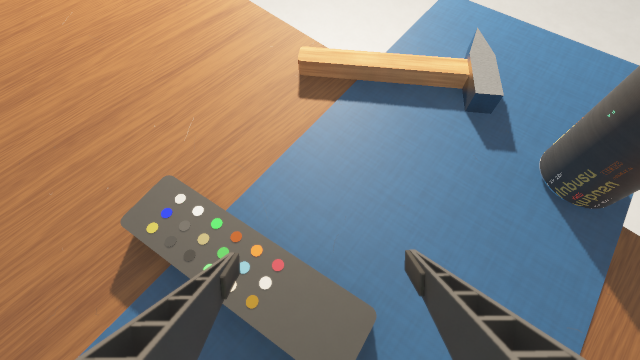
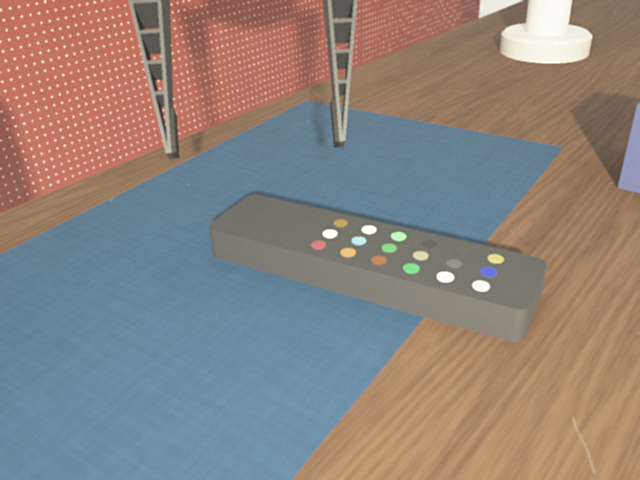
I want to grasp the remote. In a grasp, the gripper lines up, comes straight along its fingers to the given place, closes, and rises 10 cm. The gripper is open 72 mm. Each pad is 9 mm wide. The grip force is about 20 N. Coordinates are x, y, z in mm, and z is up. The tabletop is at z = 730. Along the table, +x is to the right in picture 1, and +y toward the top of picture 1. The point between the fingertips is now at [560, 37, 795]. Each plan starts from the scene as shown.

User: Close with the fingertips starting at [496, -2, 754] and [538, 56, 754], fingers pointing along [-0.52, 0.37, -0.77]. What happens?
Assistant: The fingers miss it, and close on air.

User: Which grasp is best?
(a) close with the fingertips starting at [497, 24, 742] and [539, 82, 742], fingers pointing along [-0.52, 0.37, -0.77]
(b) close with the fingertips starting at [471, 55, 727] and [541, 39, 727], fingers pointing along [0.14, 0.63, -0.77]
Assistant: (a)

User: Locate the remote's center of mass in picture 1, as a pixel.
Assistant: [242, 267]

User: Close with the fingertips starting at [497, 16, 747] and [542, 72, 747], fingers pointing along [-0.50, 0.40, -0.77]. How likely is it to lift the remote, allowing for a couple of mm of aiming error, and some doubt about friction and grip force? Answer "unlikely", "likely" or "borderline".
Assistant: likely

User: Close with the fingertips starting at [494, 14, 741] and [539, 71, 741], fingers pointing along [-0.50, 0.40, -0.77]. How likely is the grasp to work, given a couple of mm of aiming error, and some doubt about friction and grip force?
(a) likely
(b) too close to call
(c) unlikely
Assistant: a

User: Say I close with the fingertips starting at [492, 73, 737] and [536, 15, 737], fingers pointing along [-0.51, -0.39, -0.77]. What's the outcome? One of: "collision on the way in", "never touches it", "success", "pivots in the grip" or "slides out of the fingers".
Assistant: collision on the way in

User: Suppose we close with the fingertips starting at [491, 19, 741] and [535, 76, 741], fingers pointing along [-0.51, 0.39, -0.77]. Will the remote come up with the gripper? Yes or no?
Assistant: Yes

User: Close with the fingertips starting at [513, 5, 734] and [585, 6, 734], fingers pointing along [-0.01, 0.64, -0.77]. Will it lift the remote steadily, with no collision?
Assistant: No

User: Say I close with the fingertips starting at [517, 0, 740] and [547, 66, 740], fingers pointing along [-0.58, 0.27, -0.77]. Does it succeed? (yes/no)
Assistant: yes

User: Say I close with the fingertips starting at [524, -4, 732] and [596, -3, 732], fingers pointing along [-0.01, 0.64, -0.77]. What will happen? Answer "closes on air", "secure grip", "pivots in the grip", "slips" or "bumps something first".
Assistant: bumps something first

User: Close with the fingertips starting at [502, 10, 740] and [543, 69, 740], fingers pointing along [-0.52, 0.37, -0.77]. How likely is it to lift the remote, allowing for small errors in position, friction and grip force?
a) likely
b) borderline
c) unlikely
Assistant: a

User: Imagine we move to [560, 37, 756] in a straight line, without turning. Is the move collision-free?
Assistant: Yes

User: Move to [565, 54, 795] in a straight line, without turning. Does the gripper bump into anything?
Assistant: No.
